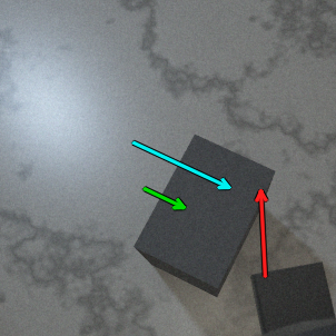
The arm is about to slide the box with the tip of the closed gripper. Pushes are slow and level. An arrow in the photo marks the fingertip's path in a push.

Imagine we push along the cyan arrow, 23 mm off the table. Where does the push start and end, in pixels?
From [133, 142] to [228, 187]

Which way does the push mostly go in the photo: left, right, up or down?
right

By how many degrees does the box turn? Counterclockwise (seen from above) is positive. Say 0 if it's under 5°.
-41
